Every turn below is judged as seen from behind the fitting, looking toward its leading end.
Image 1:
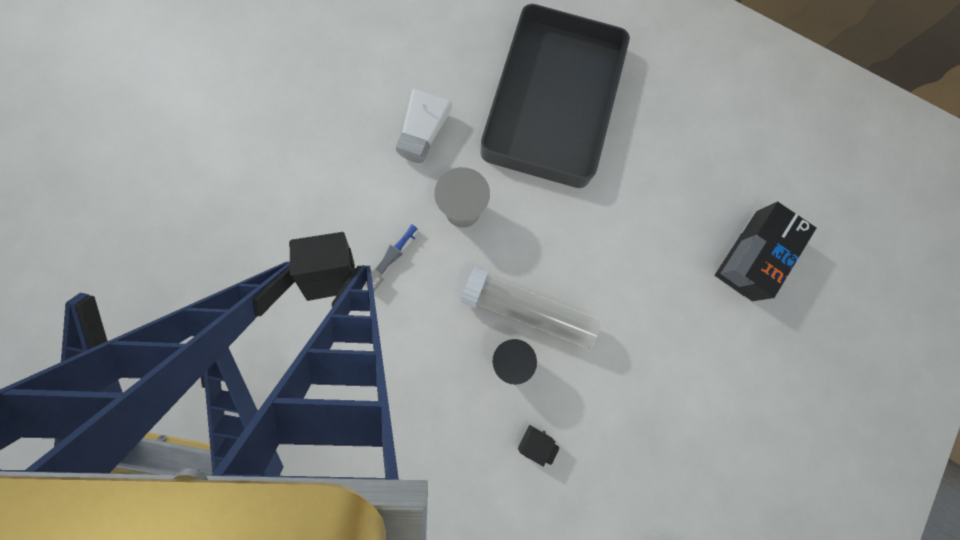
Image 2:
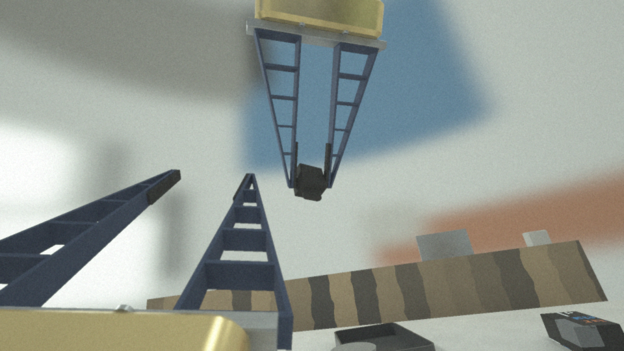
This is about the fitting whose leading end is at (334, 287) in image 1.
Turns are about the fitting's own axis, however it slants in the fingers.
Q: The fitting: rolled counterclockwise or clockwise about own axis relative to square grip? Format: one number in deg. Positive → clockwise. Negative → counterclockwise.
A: -16
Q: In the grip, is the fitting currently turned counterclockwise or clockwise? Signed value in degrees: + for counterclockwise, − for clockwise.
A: 16
